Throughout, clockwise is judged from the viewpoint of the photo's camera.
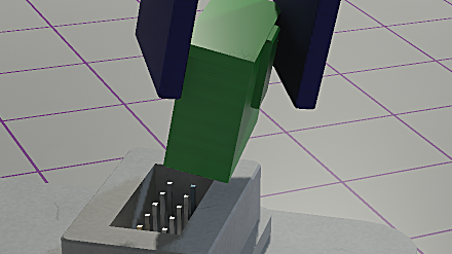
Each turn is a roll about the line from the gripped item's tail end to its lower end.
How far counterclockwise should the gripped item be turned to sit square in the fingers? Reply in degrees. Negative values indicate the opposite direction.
25
